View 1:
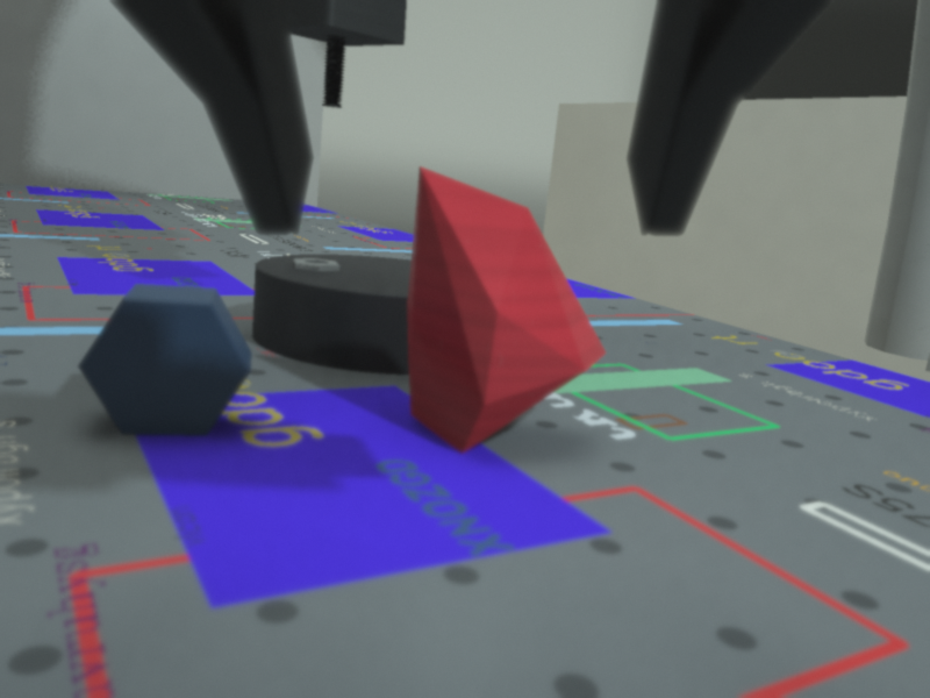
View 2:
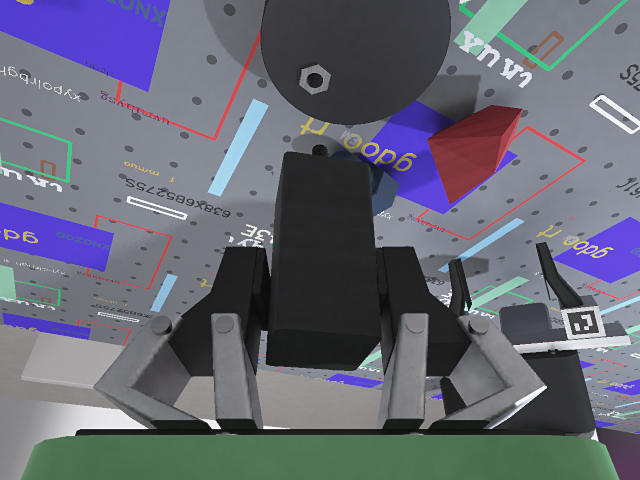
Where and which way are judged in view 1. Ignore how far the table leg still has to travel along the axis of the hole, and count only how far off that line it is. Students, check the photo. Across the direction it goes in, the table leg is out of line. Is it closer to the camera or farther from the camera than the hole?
Closer
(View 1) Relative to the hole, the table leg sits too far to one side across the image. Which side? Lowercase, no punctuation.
right
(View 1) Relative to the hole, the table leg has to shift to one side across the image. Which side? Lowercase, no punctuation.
left
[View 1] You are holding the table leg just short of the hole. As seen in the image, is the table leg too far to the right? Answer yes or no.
Yes
